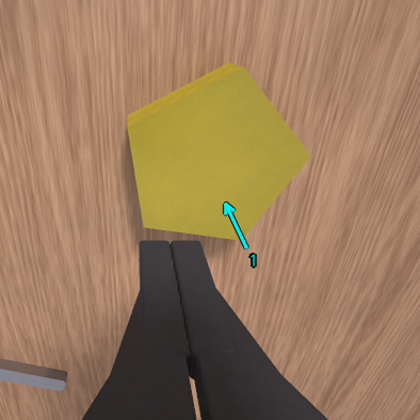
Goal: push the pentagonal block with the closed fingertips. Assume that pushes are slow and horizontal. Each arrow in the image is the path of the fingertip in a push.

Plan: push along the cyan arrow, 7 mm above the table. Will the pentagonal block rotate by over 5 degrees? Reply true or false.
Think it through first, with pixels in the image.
The push goes from (246, 247) to (225, 204).
In the image, it goes mostly up.
The center of mass is at (207, 161).
The push's line passes through the center of mass.
Pushing up, through the center of mass, slides it with almost no turn.
Answer: false
